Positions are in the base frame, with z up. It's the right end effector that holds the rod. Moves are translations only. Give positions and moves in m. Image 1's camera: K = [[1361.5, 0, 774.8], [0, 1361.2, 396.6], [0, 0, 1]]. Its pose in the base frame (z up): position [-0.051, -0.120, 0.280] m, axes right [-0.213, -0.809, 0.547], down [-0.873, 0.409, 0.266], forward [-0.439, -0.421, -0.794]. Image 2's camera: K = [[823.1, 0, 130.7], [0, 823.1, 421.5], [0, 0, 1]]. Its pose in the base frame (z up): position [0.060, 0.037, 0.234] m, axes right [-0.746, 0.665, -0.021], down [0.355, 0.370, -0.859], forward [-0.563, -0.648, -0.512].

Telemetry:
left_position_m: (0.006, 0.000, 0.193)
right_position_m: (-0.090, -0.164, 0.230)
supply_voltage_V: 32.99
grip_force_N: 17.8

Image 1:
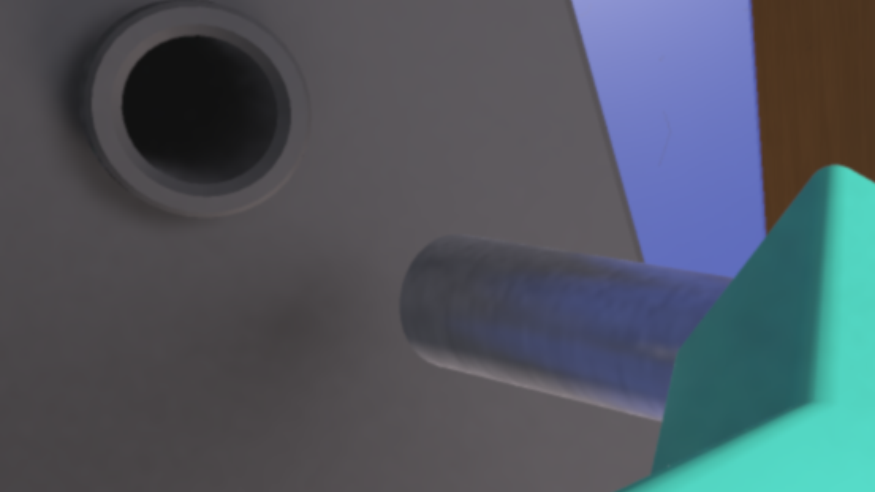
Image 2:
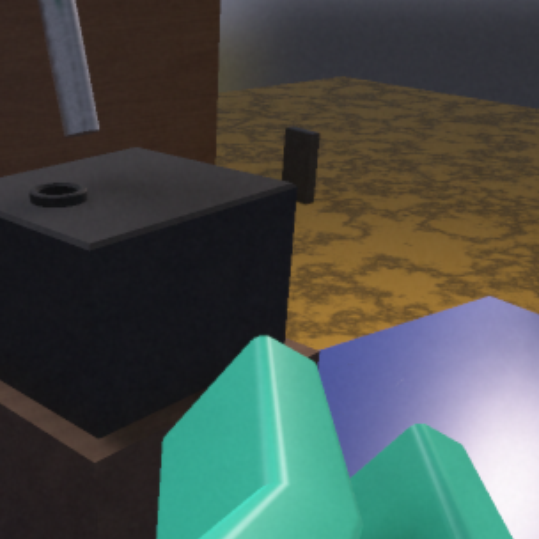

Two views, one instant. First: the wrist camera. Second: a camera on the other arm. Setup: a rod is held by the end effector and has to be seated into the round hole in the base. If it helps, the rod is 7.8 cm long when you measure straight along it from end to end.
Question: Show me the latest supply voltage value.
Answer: 32.99 V
